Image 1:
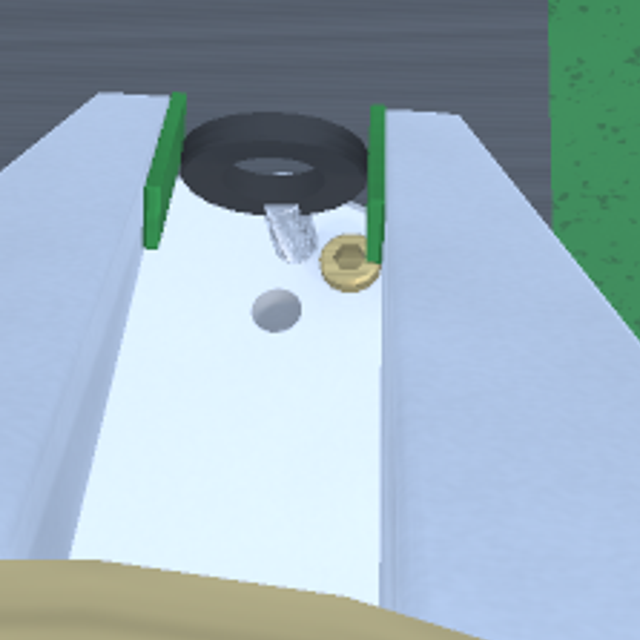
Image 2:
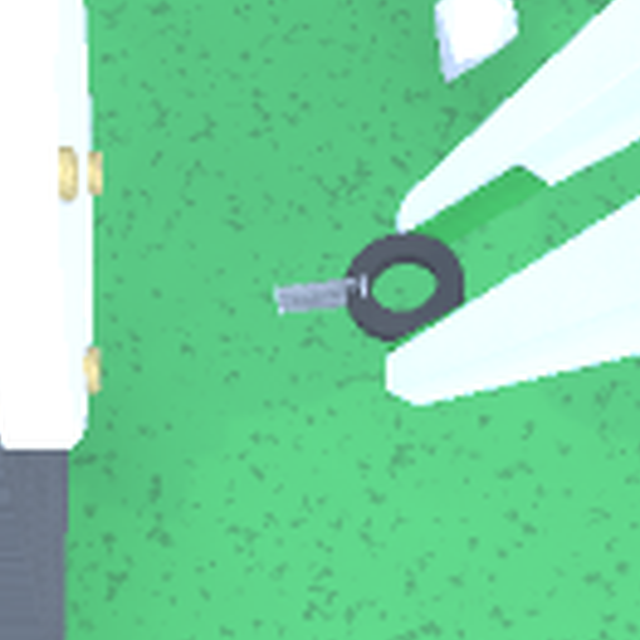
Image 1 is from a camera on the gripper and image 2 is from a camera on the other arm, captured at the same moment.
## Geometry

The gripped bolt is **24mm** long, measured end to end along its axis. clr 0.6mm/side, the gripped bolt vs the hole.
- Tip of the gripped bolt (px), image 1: (296, 244)
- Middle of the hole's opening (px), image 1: (276, 310)
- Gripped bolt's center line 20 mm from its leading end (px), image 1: (268, 147)
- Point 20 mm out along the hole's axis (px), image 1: (253, 200)
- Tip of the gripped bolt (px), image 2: (278, 300)
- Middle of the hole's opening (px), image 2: (84, 304)
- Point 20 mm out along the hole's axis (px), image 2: (230, 302)
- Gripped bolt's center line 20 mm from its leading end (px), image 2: (432, 283)
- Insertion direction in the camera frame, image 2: [-1.00, 0.01, 0.02]
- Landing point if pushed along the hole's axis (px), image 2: (79, 303)
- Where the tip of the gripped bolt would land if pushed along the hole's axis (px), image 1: (323, 388)
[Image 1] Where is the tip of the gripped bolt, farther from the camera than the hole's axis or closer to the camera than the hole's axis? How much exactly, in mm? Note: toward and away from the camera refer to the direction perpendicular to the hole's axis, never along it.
Closer, 9.8 mm
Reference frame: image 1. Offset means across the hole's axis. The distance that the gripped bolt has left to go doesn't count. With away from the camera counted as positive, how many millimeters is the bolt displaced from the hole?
-9.8 mm
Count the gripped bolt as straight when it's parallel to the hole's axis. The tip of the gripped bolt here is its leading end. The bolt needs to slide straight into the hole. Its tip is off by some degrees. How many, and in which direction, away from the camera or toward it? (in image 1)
9 degrees, away from the camera.
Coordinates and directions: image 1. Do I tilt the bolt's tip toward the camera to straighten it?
Yes.
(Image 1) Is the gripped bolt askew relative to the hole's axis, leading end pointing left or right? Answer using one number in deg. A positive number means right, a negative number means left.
+2
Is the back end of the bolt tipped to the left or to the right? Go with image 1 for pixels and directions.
left
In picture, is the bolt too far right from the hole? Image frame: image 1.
Yes
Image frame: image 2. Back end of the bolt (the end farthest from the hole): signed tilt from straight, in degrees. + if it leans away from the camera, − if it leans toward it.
-8°
